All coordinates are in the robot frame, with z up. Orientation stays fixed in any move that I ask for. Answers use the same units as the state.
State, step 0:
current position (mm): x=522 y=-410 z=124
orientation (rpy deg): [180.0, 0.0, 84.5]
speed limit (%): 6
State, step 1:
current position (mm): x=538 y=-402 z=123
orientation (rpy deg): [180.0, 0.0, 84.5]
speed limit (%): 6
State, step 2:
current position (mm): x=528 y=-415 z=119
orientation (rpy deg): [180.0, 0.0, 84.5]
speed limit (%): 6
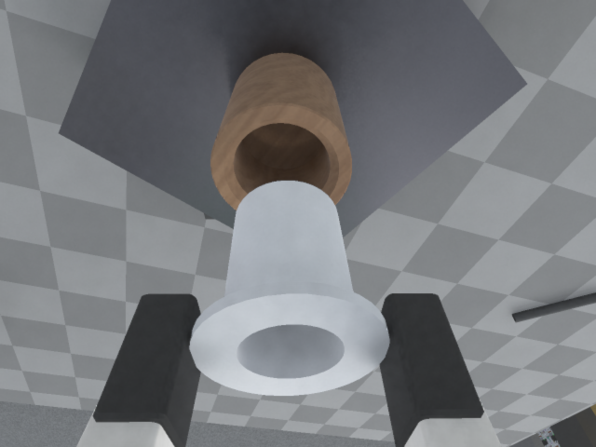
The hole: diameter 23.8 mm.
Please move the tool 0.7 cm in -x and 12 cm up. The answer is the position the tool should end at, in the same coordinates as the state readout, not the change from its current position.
x=521 y=-415 z=239
